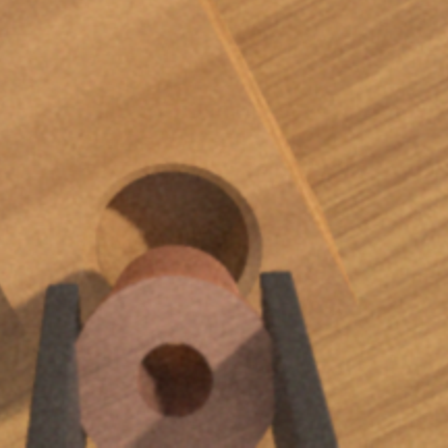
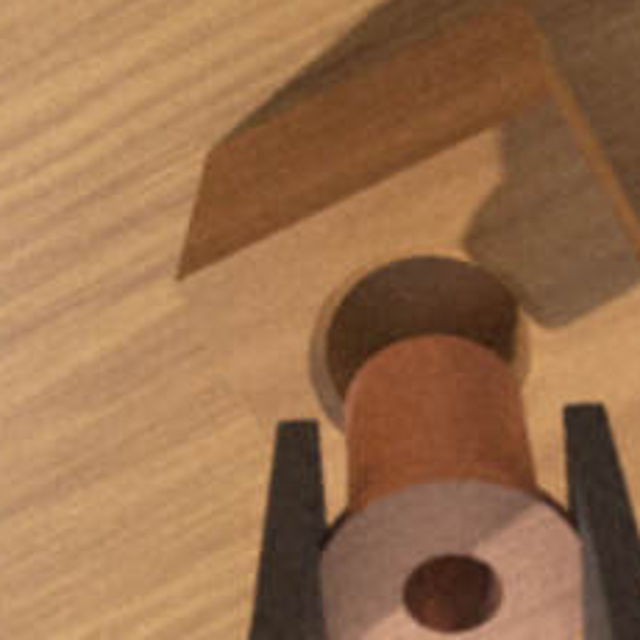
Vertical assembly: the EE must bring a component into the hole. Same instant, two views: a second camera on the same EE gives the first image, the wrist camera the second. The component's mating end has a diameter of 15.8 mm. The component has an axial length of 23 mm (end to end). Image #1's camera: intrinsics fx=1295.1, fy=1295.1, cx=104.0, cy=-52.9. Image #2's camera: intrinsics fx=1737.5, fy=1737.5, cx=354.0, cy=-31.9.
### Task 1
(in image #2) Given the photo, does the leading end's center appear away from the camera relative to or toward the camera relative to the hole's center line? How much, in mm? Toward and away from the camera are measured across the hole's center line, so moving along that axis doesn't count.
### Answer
2 mm toward
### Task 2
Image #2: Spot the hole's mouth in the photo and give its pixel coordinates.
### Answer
[429, 358]
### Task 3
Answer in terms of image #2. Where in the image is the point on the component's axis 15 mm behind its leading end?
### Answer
[445, 525]
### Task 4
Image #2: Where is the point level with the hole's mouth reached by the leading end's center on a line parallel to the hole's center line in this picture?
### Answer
[428, 339]
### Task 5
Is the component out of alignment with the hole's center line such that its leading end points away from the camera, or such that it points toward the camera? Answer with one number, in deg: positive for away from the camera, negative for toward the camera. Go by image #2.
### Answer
-8
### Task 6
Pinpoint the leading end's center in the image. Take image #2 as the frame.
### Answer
[433, 410]
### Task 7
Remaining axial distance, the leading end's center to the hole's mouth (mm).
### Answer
14 mm
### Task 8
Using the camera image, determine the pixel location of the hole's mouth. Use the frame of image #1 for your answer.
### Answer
[172, 249]
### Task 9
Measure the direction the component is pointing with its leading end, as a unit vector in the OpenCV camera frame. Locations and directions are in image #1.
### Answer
[0.06, -0.03, 1.00]
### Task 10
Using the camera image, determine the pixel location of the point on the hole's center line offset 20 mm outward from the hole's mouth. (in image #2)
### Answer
[437, 468]
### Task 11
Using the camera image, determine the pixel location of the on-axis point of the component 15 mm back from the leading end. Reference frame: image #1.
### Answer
[175, 353]
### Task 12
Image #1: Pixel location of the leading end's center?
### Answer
[175, 311]
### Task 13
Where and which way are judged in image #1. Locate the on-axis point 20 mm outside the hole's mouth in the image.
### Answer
[176, 317]
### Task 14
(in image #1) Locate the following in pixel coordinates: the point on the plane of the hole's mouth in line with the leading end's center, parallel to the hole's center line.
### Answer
[172, 264]
